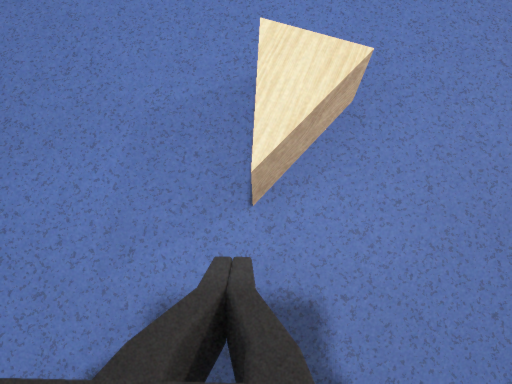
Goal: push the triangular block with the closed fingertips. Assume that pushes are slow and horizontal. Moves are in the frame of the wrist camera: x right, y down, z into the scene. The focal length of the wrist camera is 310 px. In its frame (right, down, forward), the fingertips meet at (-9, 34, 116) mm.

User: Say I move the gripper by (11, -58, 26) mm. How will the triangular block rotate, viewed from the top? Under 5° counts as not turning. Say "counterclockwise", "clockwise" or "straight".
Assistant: clockwise

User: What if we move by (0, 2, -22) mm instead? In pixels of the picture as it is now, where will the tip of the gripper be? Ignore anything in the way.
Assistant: (227, 308)

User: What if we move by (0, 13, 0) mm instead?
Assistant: (232, 317)
